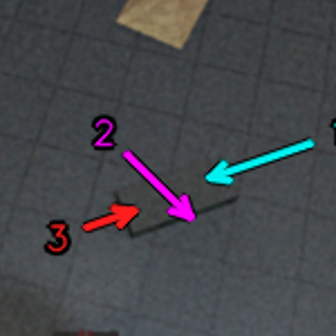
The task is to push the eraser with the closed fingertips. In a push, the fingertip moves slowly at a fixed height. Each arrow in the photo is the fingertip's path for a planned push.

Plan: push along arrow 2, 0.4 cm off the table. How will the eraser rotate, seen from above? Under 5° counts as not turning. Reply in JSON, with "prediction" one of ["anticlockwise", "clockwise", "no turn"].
{"prediction": "anticlockwise"}
